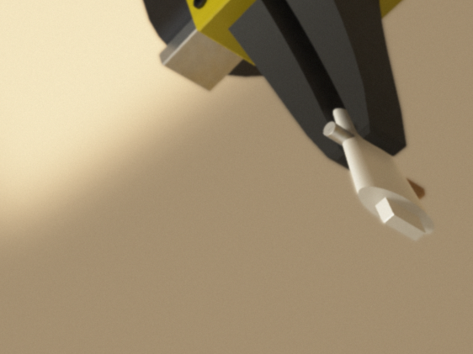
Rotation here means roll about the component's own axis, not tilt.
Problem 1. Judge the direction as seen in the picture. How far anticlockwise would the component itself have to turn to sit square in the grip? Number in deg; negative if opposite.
-1
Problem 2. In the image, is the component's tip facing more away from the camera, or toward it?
toward
